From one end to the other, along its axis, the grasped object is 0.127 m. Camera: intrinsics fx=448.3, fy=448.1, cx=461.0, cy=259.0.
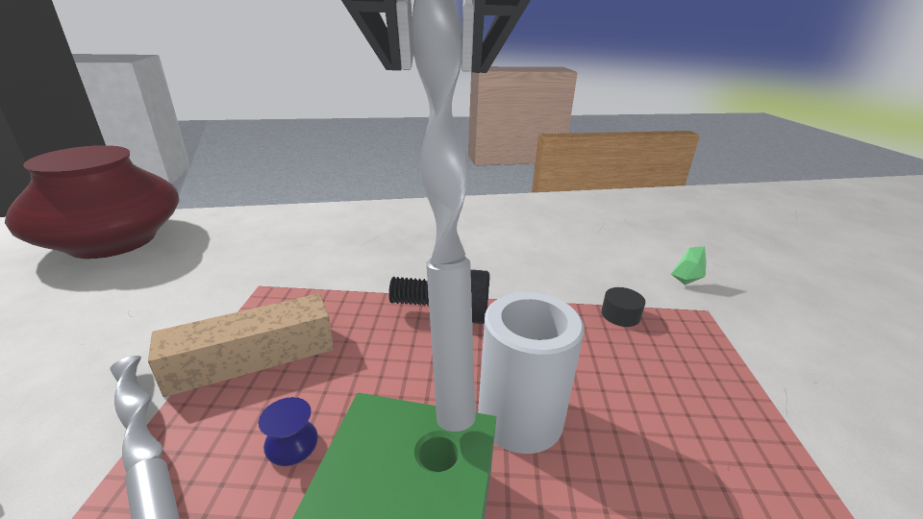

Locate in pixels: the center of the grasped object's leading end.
[456, 421]
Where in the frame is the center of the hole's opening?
[438, 450]
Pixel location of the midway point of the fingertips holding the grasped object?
[437, 61]
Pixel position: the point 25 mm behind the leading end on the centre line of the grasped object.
[452, 355]
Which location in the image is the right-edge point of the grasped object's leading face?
[471, 420]
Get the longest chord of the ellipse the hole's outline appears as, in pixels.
40 px
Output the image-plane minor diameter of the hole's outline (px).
34 px
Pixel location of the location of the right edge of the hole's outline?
[458, 451]
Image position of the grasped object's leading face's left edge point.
[440, 421]
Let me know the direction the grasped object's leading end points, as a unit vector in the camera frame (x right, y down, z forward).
[0.04, 0.94, 0.33]
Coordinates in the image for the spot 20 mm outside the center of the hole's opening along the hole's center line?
[438, 408]
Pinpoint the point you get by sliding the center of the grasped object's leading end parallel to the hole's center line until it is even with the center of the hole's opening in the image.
[455, 434]
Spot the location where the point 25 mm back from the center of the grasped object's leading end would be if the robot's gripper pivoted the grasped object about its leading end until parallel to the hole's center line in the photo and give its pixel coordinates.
[458, 365]
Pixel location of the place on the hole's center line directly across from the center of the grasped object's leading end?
[438, 437]
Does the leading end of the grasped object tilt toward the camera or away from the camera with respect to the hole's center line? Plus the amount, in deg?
toward, 11 deg
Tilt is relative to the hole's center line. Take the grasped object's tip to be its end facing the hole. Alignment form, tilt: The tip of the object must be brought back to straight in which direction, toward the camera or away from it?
The tip must be brought back 11° away from the camera.
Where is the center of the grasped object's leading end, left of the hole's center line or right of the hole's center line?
right
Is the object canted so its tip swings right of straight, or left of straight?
Right
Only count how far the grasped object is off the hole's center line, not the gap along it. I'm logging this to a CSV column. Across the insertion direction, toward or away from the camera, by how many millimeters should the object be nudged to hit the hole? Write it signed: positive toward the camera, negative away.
6.3
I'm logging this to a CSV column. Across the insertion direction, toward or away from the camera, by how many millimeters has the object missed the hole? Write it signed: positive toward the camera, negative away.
-6.3
